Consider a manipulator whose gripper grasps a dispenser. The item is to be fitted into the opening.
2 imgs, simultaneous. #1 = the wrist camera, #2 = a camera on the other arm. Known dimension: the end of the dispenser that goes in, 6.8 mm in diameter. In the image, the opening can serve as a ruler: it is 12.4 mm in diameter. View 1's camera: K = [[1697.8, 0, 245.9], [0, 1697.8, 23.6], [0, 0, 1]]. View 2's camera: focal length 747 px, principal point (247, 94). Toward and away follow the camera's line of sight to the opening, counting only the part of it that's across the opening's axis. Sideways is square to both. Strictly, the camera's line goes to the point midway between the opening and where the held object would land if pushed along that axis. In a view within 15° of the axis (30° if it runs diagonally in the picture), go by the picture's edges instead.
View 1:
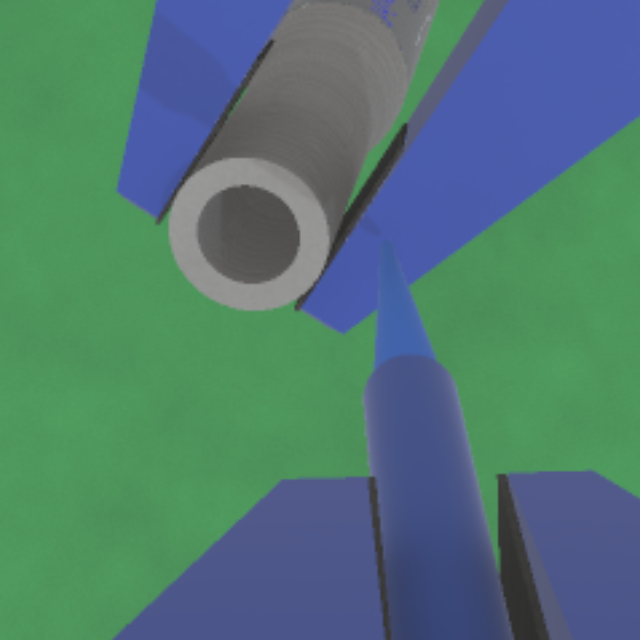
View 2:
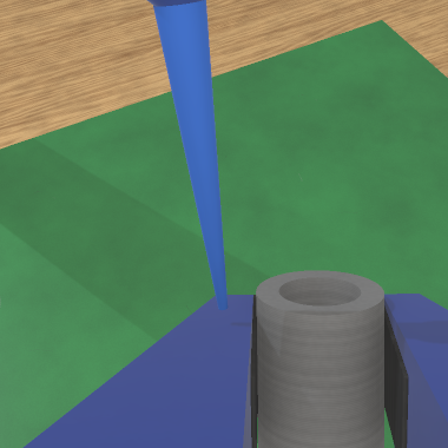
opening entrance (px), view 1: (248, 234)
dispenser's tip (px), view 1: (386, 245)
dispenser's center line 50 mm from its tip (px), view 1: (414, 425)
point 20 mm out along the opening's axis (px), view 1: (212, 303)
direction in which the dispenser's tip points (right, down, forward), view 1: [0.03, -0.19, 0.98]
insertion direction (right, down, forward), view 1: [0.19, -0.25, 0.95]
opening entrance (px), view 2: (319, 290)
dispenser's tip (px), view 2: (223, 307)
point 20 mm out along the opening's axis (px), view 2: (318, 160)
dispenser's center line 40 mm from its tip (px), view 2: (183, 26)
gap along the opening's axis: 0.7 mm
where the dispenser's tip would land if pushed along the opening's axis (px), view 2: (223, 312)
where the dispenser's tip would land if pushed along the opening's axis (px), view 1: (387, 243)

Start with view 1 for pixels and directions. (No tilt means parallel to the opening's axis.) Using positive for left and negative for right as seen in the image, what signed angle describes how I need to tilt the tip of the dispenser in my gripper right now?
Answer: -7.2°

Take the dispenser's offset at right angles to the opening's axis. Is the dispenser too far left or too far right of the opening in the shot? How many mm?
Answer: Right, 15.4 mm

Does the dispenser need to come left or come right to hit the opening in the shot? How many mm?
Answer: Left, 15.4 mm

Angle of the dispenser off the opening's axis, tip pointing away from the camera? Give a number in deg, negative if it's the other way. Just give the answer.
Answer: 6.9

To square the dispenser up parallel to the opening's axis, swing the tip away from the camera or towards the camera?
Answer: towards

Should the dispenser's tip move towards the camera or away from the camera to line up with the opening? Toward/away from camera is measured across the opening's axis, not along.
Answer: away

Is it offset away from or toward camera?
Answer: Toward

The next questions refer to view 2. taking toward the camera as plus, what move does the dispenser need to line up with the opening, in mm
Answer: -8.5 mm
